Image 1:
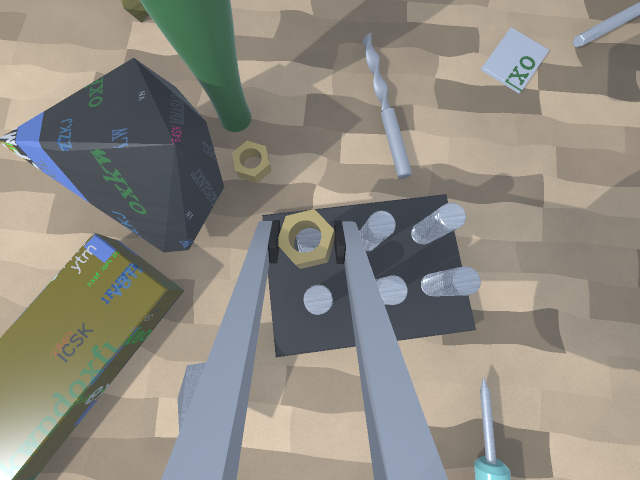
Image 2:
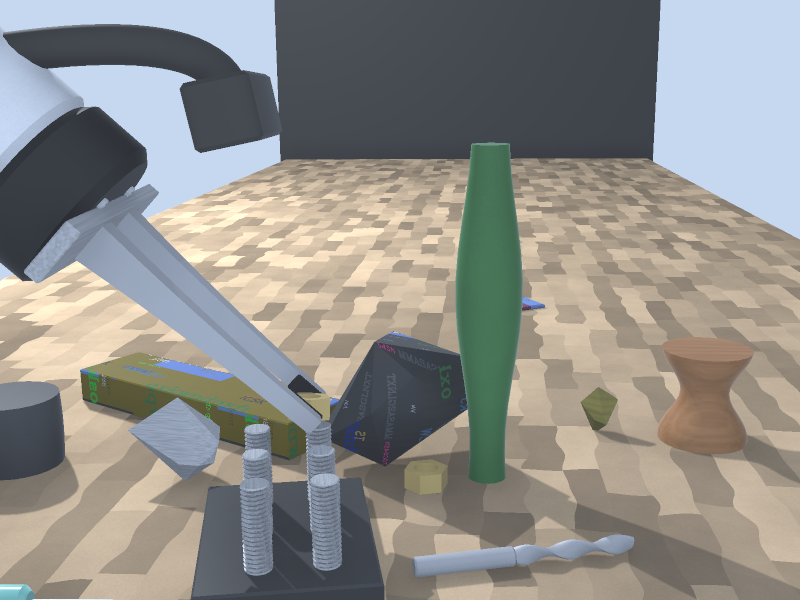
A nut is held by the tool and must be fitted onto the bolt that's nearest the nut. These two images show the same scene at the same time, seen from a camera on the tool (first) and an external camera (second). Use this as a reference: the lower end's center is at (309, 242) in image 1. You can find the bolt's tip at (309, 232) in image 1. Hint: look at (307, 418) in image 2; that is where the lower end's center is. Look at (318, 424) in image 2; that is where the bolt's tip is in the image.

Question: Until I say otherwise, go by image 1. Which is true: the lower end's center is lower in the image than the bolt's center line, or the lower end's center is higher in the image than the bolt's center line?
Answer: Lower
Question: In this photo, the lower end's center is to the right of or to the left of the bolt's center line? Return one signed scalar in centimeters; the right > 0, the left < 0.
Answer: 0.0
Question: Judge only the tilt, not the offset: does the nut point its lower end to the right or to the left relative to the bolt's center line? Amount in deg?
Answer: Right, 9.5°
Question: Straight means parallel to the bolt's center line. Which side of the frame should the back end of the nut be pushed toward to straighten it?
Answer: Right
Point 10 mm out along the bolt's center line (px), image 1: (309, 225)
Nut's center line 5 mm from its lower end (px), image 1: (306, 239)
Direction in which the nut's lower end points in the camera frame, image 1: [0.14, 0.24, 0.96]
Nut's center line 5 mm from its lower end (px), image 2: (307, 405)
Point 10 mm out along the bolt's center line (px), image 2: (317, 399)
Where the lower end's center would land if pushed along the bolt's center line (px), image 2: (307, 424)
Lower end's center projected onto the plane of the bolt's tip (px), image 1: (309, 244)
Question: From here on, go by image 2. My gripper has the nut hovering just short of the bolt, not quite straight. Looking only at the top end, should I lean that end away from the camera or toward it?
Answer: Toward the camera.
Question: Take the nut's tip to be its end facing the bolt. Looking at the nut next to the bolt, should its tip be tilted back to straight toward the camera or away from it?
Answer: Its tip should be tilted back away from the camera.
